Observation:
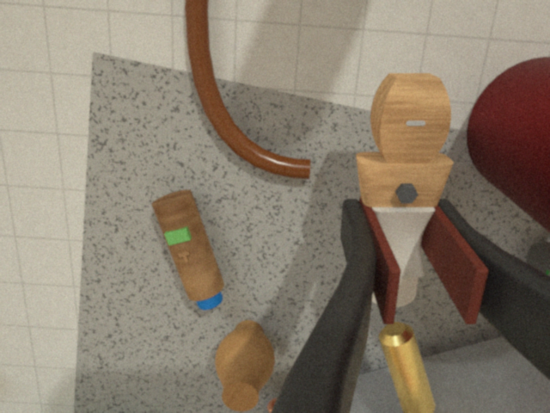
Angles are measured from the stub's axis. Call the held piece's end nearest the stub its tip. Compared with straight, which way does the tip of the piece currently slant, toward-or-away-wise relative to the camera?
Away from the camera
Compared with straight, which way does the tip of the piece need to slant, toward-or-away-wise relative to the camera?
Toward the camera
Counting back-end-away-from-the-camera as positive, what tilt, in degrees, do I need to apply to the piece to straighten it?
4 degrees
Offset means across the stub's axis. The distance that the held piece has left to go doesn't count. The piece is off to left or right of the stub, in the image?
Right
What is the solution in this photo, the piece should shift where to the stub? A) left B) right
A
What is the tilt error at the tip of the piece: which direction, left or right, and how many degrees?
Left, 20°
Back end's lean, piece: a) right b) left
a
